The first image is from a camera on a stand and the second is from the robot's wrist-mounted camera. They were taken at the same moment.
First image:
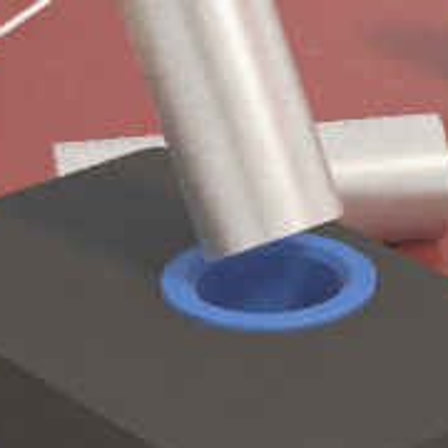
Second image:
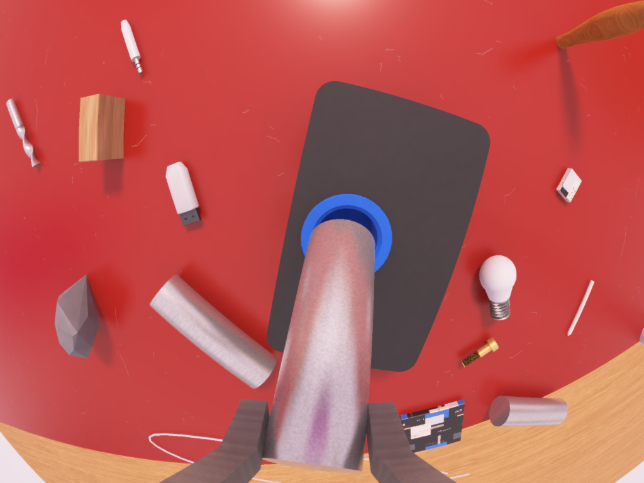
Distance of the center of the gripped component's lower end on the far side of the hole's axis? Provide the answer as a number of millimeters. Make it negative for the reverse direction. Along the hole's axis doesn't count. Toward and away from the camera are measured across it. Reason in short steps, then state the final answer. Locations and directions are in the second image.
The second image: tip at (341, 244), hole at (346, 240)
The first image: tip at (275, 238), hole at (268, 276)
Let g be the gap along the axis, d the offset away from the second image's camera, and s the offset to the right in the second image
s ≈ -2.8 mm
In the second image it looks 1.5 mm out along the axis: 0.28 g + 0.96 d + 0.03 s = 1.5
In the first image it looks 8.1 mm out along the axis: 0.9 g + 0.2 d - 0.38 s = 8.1
Solving: g = 8.0 mm, d = -0.7 mm
=> -0.7
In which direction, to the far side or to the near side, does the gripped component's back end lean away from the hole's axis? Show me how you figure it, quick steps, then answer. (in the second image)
Tip at (341, 244)
50 mm back along its center line: (330, 337)
If it were straight, that would be at (348, 287)
The difference has a component of 54.5 px to the far side
At about 2.46 px/mm, that's 54.5 / 2.46 = 22.2 mm
Its back end leans asin(22.2 / 50) = 26° that way, so its tip points to the near side
=> far side
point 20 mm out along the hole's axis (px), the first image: (265, 190)
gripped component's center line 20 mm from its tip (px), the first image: (245, 149)
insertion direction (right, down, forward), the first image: [0.02, 0.83, 0.56]
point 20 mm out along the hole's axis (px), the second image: (349, 252)
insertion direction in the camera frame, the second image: [0.02, -0.27, 0.96]
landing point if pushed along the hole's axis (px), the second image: (341, 240)
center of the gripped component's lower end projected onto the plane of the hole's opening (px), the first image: (276, 271)
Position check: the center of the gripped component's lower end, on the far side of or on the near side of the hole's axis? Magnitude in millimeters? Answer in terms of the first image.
2.2 mm to the far side
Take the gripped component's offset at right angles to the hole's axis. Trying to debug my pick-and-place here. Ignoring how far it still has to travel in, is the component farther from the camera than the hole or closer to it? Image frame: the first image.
Farther
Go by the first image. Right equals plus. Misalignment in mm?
1.9 mm
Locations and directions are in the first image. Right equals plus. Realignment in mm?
-1.9 mm
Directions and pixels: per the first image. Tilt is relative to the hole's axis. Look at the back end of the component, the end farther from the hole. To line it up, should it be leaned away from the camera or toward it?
Toward it
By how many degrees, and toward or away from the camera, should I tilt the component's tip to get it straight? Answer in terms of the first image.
24 degrees, away from the camera.
